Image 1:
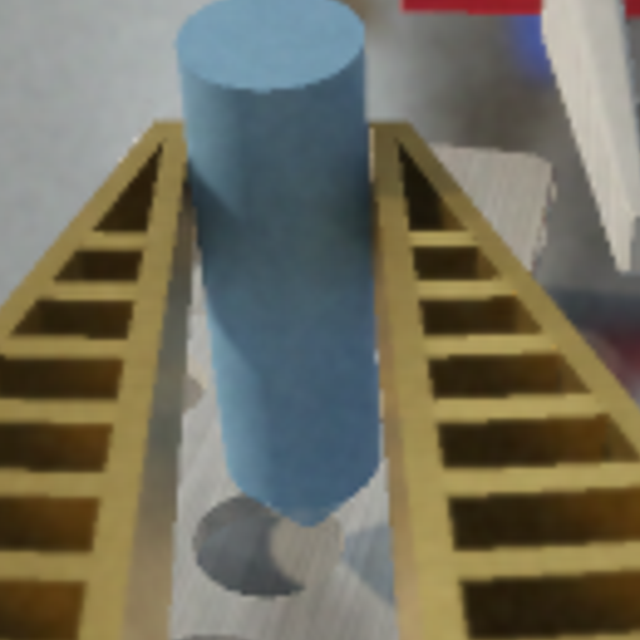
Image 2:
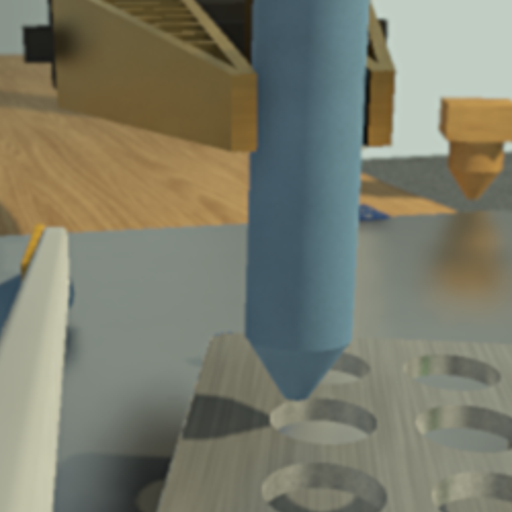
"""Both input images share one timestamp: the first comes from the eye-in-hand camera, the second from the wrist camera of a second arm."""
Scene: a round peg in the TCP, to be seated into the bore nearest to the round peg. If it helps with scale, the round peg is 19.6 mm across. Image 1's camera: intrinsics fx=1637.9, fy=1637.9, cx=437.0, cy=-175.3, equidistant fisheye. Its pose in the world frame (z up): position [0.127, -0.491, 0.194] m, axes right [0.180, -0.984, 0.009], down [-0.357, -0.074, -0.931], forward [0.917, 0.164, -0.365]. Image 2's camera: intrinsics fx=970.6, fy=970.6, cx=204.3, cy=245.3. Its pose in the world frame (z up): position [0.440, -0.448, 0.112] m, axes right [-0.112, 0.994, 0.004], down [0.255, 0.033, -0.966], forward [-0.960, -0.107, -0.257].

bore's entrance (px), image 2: x=323, y=419
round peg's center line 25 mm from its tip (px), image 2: x=300, y=264
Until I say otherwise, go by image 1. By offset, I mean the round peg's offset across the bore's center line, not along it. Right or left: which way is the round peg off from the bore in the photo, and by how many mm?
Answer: Right, 5 mm
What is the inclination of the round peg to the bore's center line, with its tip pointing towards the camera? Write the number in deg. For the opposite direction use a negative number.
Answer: -3
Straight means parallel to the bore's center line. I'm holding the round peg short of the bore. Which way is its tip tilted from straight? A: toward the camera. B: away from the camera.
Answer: B
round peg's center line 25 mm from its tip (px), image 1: x=296, y=377
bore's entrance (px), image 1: x=268, y=542
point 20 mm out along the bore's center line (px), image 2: x=327, y=318
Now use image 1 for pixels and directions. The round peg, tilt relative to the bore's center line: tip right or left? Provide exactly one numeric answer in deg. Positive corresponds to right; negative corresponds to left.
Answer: 1
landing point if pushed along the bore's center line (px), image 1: x=310, y=540
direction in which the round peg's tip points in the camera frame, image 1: [0.01, 0.91, 0.42]
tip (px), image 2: x=295, y=396
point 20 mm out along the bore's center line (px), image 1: x=259, y=432
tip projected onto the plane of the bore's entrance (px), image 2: x=294, y=422
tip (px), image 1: x=308, y=513
